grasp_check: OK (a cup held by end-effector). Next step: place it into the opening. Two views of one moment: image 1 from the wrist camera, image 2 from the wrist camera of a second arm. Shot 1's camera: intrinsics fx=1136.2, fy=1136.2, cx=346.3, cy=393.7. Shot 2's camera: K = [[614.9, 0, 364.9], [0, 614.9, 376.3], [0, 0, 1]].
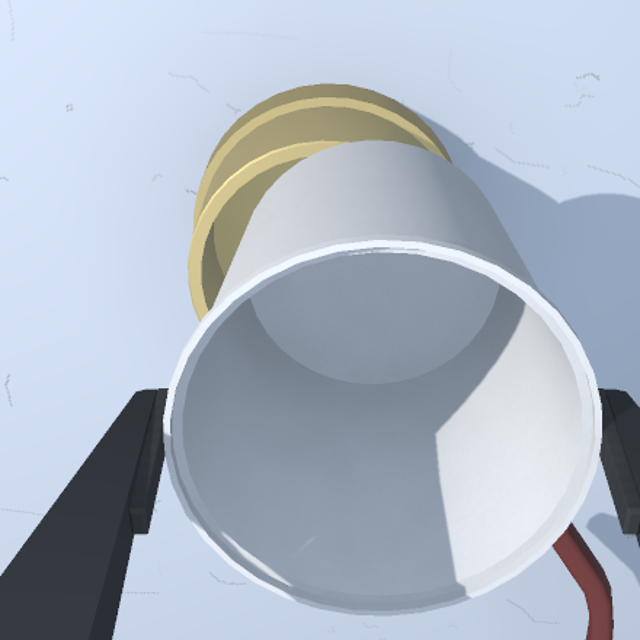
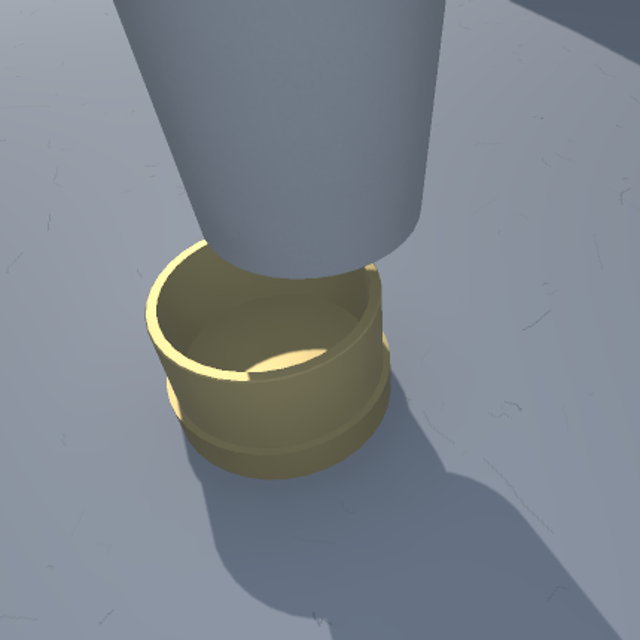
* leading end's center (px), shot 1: [373, 270]
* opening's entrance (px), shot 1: [328, 279]
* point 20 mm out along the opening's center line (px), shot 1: [326, 318]
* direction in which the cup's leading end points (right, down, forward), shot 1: [0.00, -0.49, 0.87]
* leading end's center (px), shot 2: [310, 206]
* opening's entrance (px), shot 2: [263, 291]
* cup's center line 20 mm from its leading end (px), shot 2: [300, 124]
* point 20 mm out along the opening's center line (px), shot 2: [250, 227]
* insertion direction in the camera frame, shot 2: [0.04, 0.65, 0.76]
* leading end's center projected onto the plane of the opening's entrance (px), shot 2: [319, 280]
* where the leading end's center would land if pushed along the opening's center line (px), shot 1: [371, 228]

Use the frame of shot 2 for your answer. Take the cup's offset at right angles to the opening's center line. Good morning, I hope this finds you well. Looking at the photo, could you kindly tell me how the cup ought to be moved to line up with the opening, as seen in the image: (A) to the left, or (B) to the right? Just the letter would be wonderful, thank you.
A

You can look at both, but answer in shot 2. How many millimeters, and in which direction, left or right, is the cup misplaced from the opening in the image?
14.8 mm, right

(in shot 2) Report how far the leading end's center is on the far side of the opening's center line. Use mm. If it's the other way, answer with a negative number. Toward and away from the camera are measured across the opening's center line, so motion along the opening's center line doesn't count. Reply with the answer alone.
1.1

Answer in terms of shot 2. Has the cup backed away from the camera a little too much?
Yes

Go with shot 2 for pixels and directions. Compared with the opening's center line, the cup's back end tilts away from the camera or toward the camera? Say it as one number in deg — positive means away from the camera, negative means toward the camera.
0

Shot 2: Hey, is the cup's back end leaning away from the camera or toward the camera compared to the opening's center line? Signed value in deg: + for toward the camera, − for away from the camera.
0
